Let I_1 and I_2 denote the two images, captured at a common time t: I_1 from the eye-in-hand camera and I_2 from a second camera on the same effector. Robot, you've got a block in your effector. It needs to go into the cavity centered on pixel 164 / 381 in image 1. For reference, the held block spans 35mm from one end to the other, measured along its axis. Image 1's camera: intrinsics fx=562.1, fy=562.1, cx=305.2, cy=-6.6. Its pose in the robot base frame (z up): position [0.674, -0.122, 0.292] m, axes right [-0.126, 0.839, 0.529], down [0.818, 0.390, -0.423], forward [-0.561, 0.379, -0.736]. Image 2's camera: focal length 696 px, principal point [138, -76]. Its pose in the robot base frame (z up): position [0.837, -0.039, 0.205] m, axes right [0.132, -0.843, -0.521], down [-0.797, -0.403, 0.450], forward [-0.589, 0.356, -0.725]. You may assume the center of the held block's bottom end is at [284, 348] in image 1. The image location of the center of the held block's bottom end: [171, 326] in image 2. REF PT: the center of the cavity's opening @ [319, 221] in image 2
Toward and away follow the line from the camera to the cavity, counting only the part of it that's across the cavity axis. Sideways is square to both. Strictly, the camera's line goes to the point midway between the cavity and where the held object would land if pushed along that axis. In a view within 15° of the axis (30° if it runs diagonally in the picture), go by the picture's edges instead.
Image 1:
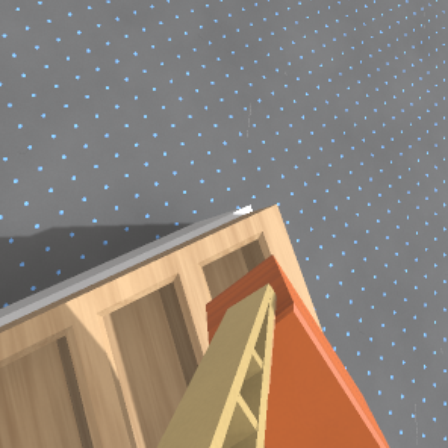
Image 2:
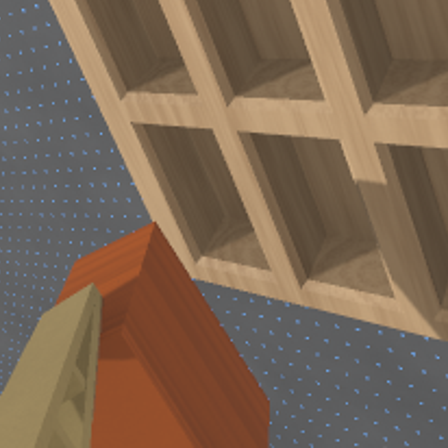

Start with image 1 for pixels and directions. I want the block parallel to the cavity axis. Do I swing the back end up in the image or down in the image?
Up

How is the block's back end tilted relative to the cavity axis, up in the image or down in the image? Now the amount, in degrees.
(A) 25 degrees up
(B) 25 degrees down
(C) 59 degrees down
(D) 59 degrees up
B

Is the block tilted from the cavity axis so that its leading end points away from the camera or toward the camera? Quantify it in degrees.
Away, 15 degrees

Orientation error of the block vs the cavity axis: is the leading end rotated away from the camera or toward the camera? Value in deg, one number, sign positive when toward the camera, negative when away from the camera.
-15

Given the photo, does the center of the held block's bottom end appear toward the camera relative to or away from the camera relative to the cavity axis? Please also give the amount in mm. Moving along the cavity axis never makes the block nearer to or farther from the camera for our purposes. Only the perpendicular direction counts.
Away, 19.8 mm

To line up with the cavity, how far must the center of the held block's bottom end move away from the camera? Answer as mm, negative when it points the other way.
-19.8

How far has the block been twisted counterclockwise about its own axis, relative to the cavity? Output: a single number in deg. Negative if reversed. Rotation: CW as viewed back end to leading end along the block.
16

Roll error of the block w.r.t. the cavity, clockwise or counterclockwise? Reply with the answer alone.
Counterclockwise

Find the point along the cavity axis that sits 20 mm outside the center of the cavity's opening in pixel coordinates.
[188, 387]

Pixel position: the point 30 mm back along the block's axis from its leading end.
[306, 412]

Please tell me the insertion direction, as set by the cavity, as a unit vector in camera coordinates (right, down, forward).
[-0.53, 0.42, 0.74]

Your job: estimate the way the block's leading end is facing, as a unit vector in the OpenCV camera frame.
[-0.21, 0.11, 0.97]

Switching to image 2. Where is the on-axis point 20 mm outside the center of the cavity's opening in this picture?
[291, 286]

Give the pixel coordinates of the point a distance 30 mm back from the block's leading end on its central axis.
[148, 436]

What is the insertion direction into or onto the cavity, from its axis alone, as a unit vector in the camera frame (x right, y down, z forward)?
[0.52, -0.45, 0.73]

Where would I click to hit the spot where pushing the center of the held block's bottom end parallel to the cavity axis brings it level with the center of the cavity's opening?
[238, 206]

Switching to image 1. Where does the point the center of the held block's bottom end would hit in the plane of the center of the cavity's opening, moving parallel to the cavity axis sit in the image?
[229, 344]
